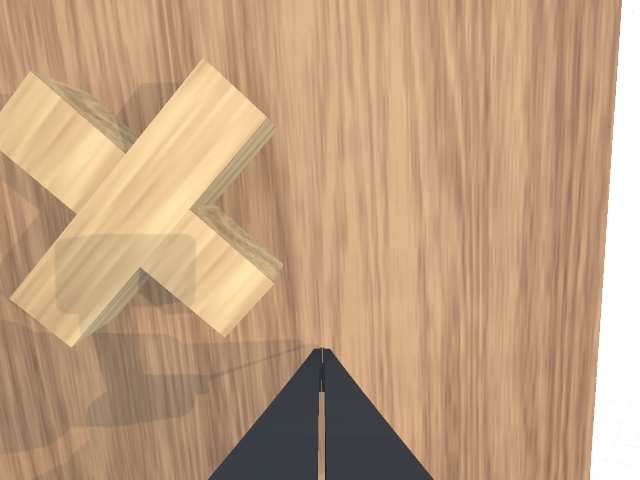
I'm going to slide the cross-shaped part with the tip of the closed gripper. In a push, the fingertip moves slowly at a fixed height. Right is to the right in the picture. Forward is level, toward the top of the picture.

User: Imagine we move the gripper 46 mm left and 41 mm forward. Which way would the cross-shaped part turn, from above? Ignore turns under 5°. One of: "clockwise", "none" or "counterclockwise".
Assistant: none

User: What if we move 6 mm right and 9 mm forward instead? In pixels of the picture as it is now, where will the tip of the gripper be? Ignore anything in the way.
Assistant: (335, 332)

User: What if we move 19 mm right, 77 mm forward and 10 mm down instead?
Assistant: (366, 174)

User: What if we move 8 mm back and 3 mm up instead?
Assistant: (322, 370)

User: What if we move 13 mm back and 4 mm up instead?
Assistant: (322, 383)
